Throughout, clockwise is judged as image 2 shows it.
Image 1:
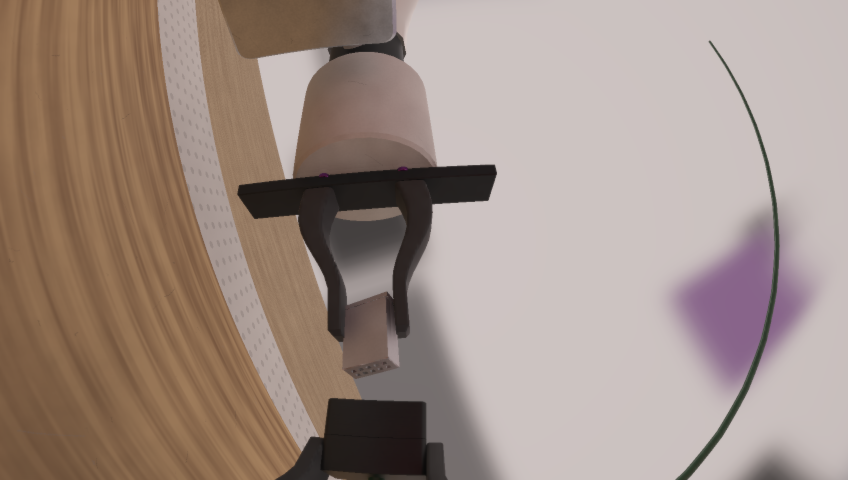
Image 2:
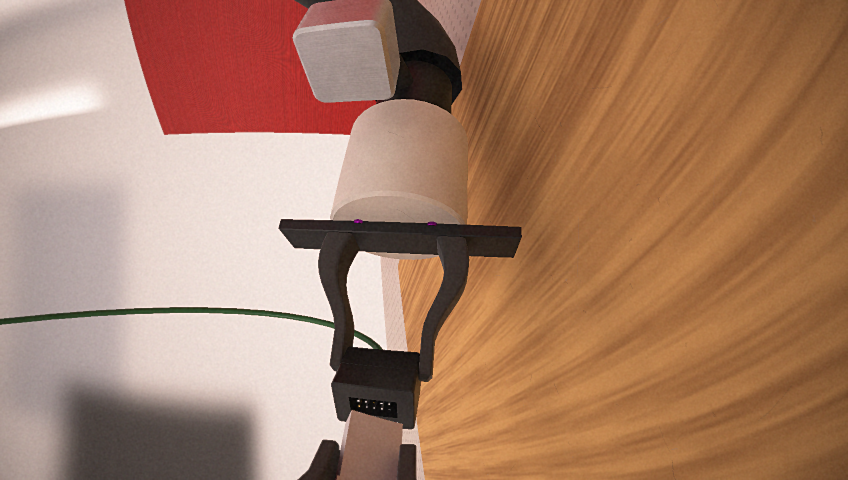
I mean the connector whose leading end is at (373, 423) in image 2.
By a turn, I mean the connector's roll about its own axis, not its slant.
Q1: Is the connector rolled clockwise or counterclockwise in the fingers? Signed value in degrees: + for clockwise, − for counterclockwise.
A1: +22
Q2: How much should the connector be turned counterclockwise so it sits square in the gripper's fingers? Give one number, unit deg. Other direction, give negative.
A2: +22
